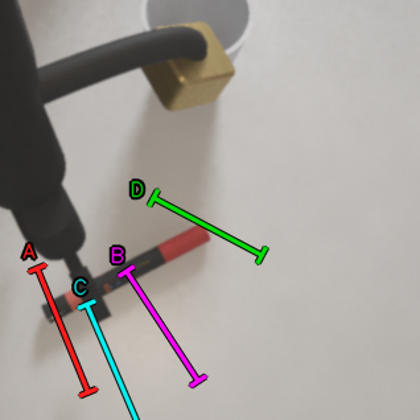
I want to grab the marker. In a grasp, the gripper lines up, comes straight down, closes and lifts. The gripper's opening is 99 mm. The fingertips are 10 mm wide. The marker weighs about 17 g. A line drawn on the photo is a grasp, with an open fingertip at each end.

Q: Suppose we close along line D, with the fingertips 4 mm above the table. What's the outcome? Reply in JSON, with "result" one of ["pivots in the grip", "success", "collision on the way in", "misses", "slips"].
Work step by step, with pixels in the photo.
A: Open fingertips: (153, 197) and (261, 255)
Way in: clear.
The fingers overlap it by 12 mm from their tips.
They meet a corner or a slope.
That's too steep for friction to hold.
Answer: {"result": "slips"}
